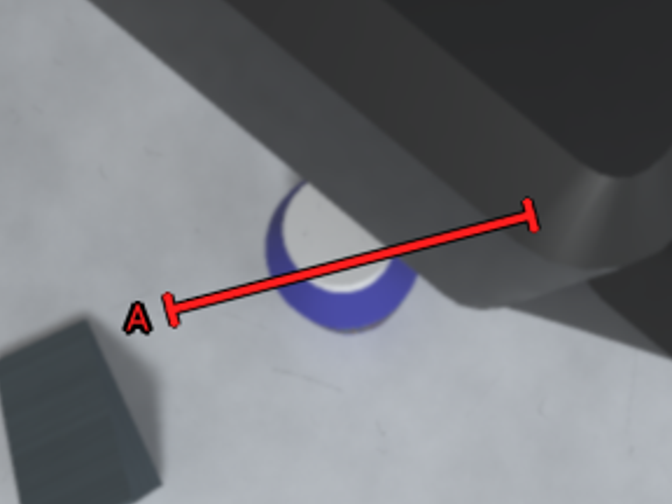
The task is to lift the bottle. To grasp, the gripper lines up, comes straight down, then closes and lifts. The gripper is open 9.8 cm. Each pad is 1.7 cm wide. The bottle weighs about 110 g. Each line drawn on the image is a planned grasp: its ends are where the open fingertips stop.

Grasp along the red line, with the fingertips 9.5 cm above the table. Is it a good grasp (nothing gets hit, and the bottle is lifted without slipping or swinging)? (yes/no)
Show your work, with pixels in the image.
Open fingertips: (170, 309) and (530, 215)
Way in: clear.
The fingers overlap it by 1.2 cm from their tips.
Width at the pads: 2.7 cm
Once gripped, the pads press on it head-on.
Weight: about 110 g
Center of mass: (346, 261), 0.8 cm horizontally from the middle of where it's gripped
The pads can hold that.
Answer: yes
